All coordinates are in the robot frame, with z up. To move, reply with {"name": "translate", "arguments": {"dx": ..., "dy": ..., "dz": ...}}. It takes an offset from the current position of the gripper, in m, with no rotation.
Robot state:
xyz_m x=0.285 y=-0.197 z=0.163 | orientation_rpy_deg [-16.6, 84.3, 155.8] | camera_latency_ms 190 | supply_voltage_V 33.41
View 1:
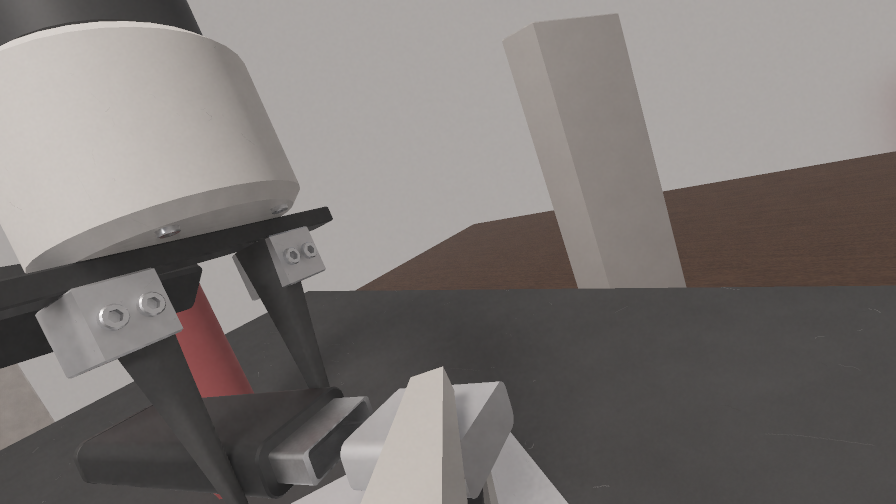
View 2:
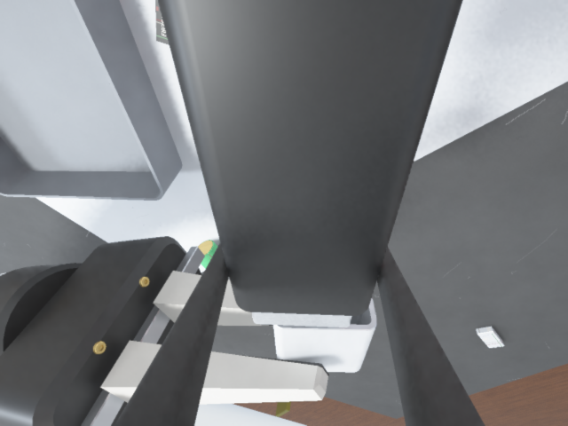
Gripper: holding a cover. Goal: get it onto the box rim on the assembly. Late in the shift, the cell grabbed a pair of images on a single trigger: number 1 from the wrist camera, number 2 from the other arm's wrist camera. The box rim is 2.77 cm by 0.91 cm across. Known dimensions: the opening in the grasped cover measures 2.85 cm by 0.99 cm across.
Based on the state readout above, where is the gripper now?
x=0.285 y=-0.197 z=0.163

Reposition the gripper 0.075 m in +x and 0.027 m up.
{"name": "translate", "arguments": {"dx": 0.075, "dy": 0.000, "dz": 0.027}}
